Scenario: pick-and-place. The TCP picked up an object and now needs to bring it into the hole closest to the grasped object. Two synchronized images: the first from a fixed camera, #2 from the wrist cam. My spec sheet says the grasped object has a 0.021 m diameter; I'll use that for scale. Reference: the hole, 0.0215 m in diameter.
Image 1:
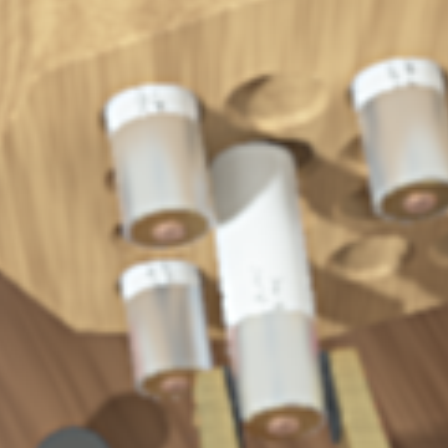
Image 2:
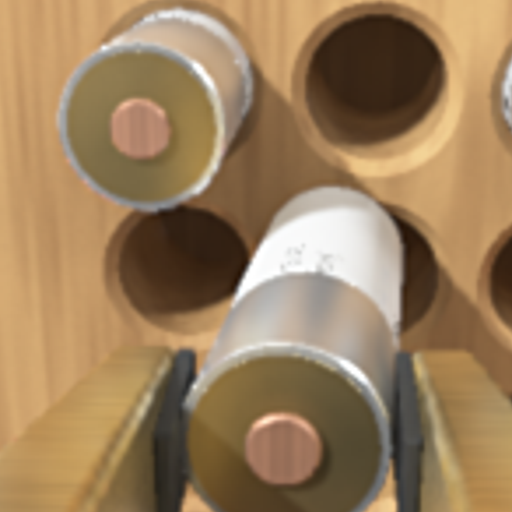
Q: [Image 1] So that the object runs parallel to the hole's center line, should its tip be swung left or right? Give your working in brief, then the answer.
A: Tip at (251, 166)
50 mm back along its center line: (273, 347)
If it were straight, that would be at (281, 350)
The difference has a component of 6.5 px left
At about 4.19 px/mm, that's 6.5 / 4.19 = 1.6 mm
Its tail end leans asin(1.6 / 50) = 2° that way, so its tip points right
=> left
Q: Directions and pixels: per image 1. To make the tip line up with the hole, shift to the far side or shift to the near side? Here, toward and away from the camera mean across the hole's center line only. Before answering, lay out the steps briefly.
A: Image 1: tip at (251, 166), hole at (272, 164)
Image 2: tip at (333, 254), hole at (370, 281)
Let g be the gap along the axis, d the offset away from image 1's camera, and s the offset to the right in image 1
s ≈ -5.3 mm
In image 1 it looks -0.4 mm out along the axis: 0.88 g + 0.48 d = -0.4
In image 2 it looks -3.9 mm out along the axis: 0.32 g + 0.94 d - 0.08 s = -3.9
Solving: g = 2.5 mm, d = -5.5 mm
=> far side
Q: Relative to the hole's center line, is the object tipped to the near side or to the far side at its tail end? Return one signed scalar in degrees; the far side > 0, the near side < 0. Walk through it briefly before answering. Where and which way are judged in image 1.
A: If it were straight, the object would be seen about 61° from end-on
It's seen about 59° from end-on
Its tail end leans 61 - 59 = 2° to the near side, so its tip points to the far side
=> -2
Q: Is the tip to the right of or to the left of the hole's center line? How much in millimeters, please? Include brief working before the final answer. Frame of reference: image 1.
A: Tip at (251, 166), hole at (272, 164)
Gap along the axis ≈ 2.6 mm
Pushed straight in, it lands at (249, 156)
Its miss has a component of 21.4 px left
Scale that way ≈ 4.03 px/mm
Offset = 21.4 / 4.03 = 5.3 mm
=> left, 5.3 mm
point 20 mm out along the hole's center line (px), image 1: (284, 235)
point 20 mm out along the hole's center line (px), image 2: (369, 327)
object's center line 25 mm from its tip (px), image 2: (320, 304)
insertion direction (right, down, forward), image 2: [0.05, -0.37, 0.93]
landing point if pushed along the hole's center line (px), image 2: (333, 249)
